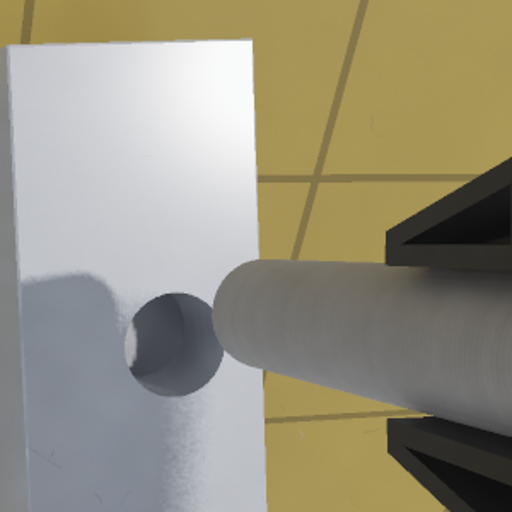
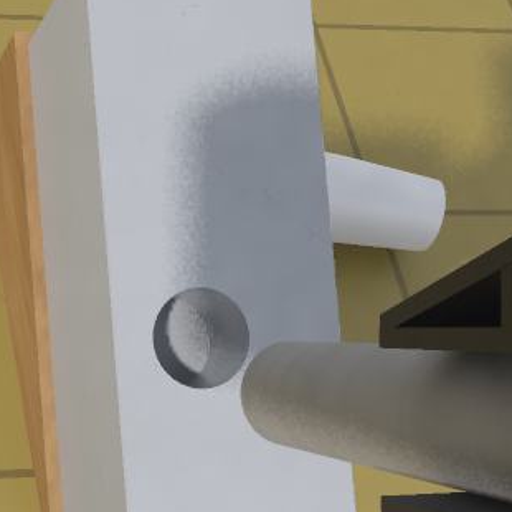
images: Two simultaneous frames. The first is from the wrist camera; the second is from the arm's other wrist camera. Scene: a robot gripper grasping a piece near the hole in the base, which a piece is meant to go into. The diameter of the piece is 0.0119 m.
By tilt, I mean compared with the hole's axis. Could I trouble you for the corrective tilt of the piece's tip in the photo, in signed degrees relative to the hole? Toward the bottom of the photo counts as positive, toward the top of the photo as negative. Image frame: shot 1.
-3.2°
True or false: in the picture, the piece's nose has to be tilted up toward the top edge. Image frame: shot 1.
True
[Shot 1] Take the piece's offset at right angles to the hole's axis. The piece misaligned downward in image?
No
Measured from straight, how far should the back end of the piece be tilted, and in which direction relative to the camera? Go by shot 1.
1.8°, away from the camera
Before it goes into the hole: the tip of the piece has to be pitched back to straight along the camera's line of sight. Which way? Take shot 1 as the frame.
Toward the lens
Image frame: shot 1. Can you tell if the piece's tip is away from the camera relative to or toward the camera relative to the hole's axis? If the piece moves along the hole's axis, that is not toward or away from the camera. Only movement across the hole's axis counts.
Toward
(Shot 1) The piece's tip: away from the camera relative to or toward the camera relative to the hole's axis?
Toward
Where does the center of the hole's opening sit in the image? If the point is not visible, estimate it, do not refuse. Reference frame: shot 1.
(175, 345)
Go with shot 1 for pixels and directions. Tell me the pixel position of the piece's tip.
(263, 313)
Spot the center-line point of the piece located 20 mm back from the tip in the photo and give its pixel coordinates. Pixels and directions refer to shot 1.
(357, 327)
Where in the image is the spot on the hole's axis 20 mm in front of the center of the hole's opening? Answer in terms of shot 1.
(236, 371)
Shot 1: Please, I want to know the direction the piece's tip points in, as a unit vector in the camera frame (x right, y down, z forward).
[-0.19, 0.00, 0.98]
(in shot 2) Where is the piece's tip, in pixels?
(289, 393)
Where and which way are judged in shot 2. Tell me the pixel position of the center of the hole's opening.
(201, 338)
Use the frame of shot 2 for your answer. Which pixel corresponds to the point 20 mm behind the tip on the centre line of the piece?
(385, 406)
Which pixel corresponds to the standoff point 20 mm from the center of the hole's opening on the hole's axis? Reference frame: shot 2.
(260, 329)
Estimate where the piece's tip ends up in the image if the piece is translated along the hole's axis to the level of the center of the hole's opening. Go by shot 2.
(203, 393)
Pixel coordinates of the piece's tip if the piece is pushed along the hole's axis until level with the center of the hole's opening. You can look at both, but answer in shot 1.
(175, 287)
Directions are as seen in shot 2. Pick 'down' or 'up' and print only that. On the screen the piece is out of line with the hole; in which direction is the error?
down
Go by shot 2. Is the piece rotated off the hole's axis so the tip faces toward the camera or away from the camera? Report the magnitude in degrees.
0.3° toward
